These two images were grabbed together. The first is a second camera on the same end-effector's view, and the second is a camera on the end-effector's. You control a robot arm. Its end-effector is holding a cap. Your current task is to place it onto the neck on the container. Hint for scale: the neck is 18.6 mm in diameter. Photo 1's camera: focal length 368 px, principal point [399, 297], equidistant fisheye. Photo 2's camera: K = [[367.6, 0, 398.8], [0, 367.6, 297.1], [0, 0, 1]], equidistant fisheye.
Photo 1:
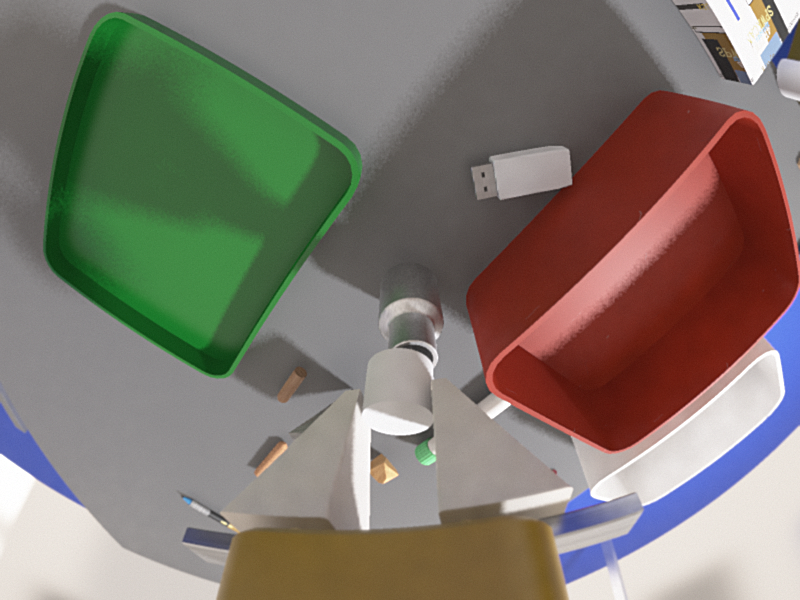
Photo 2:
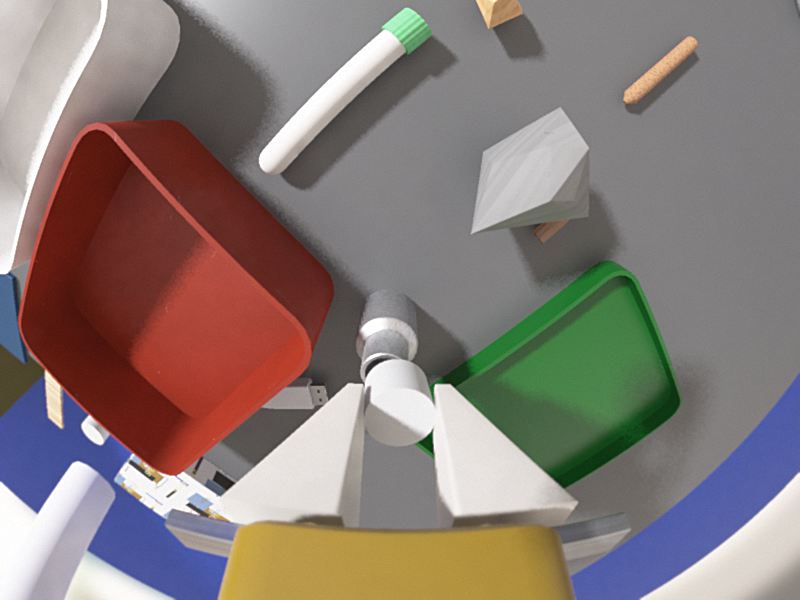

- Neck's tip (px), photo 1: [412, 359]
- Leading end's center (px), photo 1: [400, 368]
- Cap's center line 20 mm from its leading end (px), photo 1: [397, 417]
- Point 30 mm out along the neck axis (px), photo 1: [416, 425]
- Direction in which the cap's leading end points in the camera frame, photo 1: [0.04, -0.68, 0.74]
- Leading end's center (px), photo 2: [396, 386]
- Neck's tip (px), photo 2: [384, 374]
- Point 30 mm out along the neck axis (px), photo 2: [381, 430]
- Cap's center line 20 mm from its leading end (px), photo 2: [400, 417]
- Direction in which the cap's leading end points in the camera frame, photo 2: [-0.07, -0.29, 0.96]
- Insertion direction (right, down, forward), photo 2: [0.00, -0.42, 0.91]
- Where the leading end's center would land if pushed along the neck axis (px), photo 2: [396, 378]
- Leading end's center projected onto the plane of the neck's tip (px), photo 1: [400, 358]
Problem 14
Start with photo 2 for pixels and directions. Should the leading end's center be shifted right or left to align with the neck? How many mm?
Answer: Left, 4 mm
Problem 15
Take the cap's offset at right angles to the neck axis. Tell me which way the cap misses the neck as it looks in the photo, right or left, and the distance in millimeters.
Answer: Right, 4 millimeters
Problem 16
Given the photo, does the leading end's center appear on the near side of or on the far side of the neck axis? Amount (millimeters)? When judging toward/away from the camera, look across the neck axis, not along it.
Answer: Far side, 2 mm
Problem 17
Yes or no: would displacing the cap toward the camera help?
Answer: Yes
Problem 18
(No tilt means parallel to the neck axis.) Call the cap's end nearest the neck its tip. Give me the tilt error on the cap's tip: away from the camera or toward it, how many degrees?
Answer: Away from the camera, 8°
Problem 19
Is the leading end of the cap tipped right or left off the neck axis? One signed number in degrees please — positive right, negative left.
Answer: -4
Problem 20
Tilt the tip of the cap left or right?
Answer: Right
